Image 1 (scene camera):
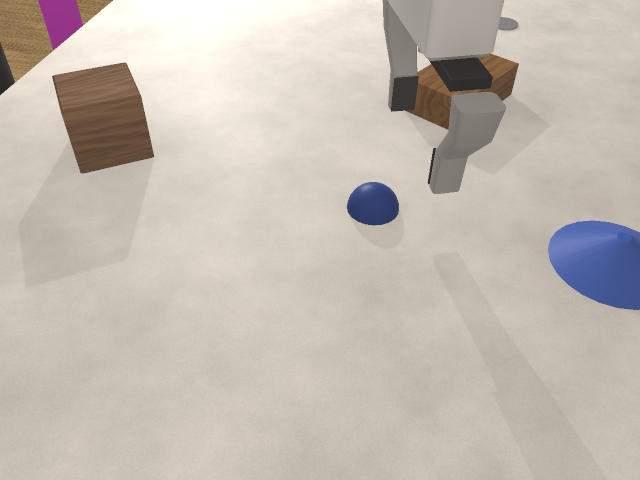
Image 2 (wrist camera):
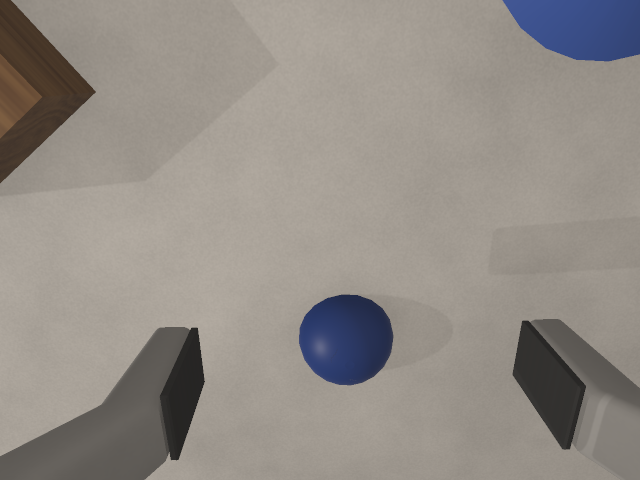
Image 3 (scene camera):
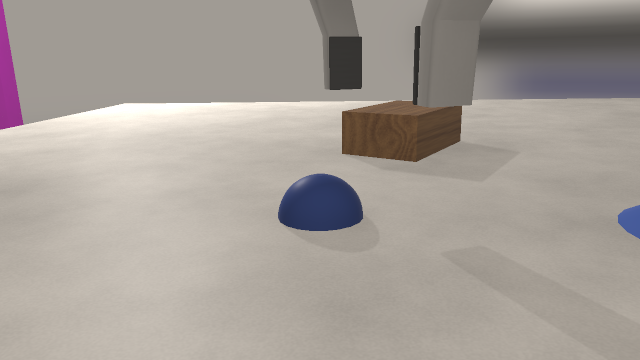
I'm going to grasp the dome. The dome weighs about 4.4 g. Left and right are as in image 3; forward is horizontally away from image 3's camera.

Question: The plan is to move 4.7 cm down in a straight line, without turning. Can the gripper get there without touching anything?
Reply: No
